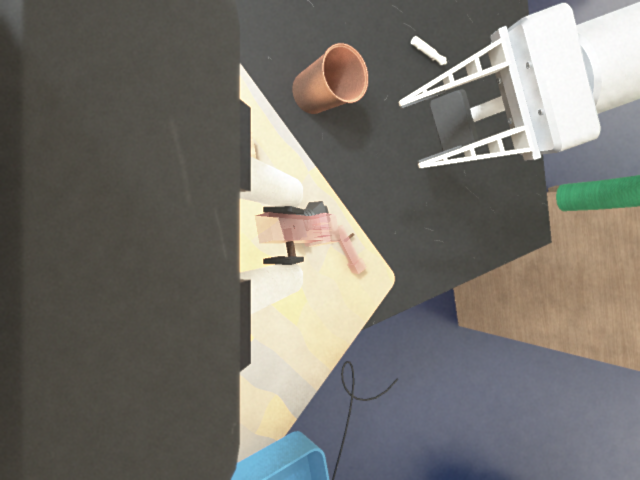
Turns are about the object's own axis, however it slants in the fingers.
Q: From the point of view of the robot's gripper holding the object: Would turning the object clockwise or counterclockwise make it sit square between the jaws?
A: clockwise
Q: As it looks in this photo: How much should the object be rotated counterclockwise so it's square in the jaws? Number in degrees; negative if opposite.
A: -12
